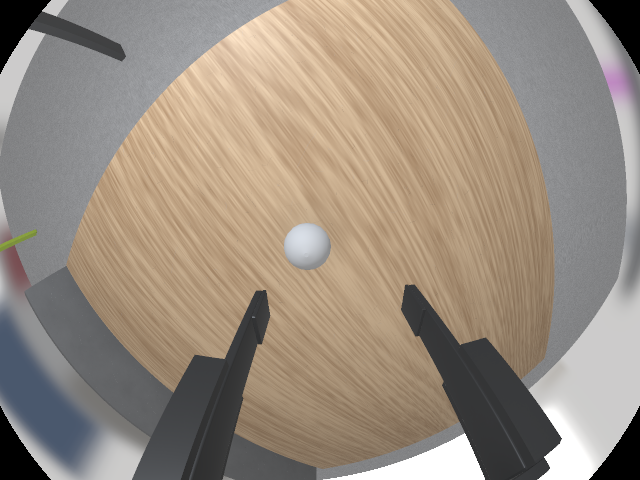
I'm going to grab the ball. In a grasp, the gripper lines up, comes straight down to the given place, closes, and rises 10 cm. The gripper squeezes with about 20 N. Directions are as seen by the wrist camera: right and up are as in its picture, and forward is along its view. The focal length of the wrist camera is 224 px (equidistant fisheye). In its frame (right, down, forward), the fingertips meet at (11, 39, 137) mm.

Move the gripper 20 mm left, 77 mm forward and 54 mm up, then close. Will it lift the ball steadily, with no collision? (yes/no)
no

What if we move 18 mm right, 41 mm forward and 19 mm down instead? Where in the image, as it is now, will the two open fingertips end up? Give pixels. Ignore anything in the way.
(301, 311) and (403, 305)

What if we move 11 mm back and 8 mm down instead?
(265, 319) and (407, 313)

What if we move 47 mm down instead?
(272, 365) and (396, 359)

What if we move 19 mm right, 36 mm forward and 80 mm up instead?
(302, 189) and (408, 189)
